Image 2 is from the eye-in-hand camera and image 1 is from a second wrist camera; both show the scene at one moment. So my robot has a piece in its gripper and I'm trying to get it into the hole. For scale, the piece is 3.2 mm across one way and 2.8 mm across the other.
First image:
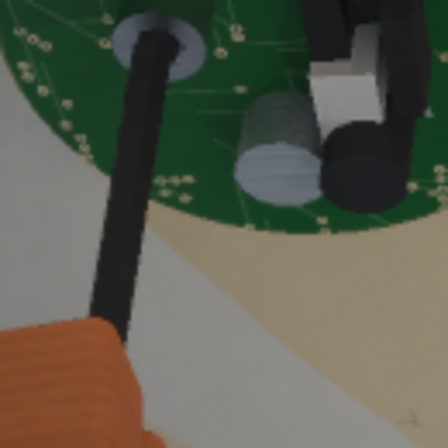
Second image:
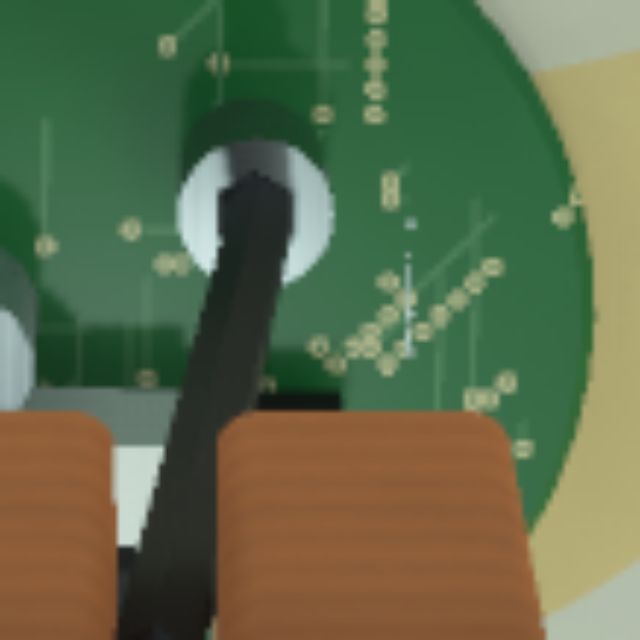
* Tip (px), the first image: (152, 47)
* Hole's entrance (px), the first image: (158, 47)
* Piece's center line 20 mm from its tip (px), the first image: (115, 278)
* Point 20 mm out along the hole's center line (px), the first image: (115, 255)
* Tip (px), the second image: (263, 210)
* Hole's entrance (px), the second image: (255, 214)
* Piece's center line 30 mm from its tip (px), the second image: (179, 559)
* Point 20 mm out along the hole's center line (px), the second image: (274, 433)
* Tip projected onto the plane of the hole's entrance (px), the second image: (263, 207)
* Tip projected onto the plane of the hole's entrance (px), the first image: (153, 44)
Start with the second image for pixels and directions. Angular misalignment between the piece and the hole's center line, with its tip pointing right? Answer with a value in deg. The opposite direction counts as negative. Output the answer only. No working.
+8
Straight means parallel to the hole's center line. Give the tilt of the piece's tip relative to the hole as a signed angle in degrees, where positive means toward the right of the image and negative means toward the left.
+8°
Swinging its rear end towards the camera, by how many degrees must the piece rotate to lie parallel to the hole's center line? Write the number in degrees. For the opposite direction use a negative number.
-1
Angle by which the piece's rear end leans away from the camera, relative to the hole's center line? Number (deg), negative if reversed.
-1
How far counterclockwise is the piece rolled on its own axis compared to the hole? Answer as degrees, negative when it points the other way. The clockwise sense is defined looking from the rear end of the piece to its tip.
+1
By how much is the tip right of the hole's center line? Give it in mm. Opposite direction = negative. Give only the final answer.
0
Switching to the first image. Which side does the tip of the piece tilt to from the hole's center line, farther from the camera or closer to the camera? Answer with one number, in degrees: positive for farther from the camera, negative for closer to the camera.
-8
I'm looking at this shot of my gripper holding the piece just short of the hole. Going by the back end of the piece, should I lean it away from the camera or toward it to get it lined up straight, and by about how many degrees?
Toward the camera, 8°
